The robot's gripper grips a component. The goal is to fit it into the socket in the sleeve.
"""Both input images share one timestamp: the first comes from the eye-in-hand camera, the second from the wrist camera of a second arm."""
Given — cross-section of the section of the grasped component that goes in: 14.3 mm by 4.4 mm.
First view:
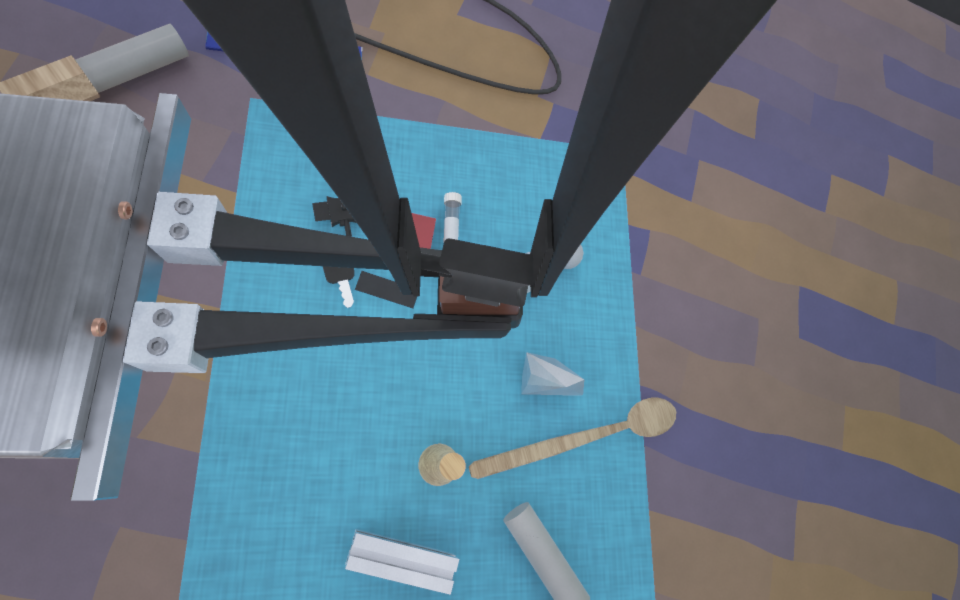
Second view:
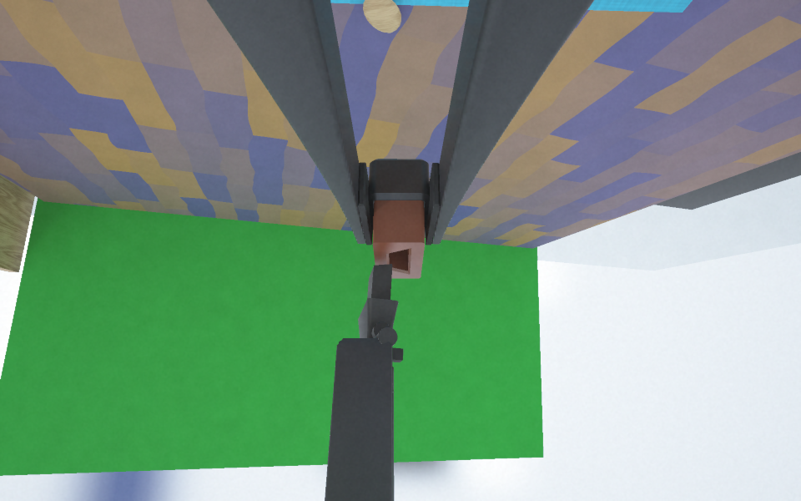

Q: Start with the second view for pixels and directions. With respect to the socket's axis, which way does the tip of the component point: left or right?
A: right
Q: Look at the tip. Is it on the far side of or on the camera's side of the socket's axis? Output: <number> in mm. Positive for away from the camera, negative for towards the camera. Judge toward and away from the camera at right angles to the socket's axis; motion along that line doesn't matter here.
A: 0.9
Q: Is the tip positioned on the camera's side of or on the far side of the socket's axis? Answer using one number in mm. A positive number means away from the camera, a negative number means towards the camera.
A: 0.9
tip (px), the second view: [379, 271]
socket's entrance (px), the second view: [398, 262]
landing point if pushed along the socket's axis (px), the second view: [379, 263]
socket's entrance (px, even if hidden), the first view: [480, 282]
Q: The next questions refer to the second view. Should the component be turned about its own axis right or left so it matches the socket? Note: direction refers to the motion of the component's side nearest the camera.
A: left
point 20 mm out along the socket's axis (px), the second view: [398, 337]
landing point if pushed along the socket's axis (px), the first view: [483, 299]
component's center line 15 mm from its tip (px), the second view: [375, 328]
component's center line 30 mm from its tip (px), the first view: [489, 262]
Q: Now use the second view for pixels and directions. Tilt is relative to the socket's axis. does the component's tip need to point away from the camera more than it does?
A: yes
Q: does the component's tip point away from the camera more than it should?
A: no
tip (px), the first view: [483, 296]
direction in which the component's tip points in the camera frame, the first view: [-0.04, 0.26, 0.97]
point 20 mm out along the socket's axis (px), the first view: [481, 257]
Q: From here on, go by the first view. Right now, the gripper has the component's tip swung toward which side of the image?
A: Left
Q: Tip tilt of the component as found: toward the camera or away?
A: As found, the tip is tilted 2° away from the camera.
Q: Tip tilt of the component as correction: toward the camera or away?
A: As correction, the tip should be tilted 2° toward the camera.
